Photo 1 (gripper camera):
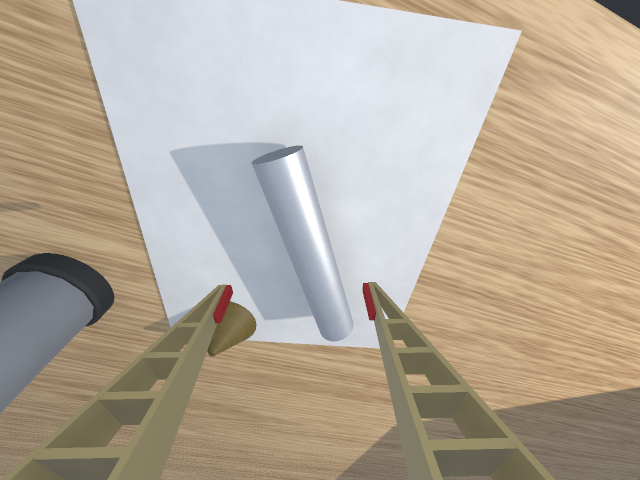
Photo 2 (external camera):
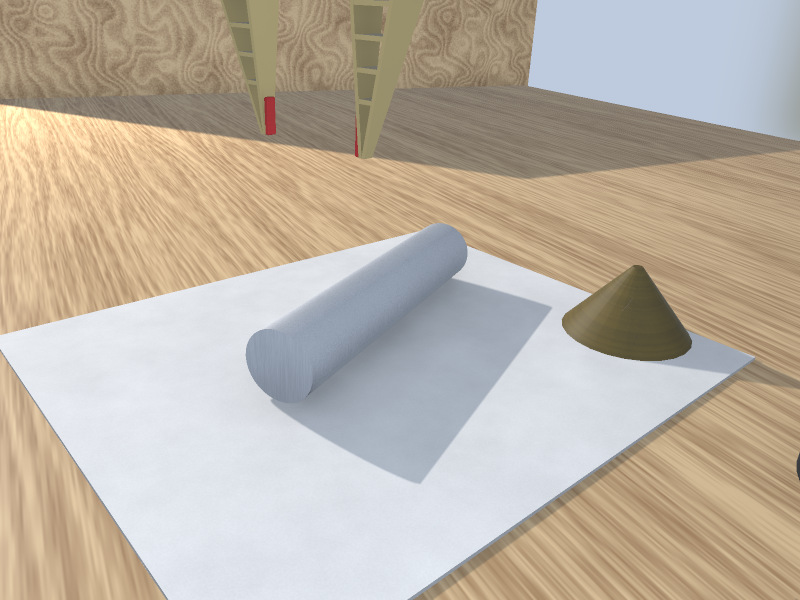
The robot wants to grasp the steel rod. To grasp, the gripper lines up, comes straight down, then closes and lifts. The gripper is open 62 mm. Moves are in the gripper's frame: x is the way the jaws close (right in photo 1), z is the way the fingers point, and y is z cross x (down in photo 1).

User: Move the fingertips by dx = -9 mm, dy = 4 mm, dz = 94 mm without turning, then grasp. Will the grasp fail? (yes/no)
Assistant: yes

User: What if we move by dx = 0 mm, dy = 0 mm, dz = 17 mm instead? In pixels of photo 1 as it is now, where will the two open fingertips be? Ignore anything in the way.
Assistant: [241, 267] and [357, 265]

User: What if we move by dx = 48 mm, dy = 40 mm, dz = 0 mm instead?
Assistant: [332, 340] and [442, 338]
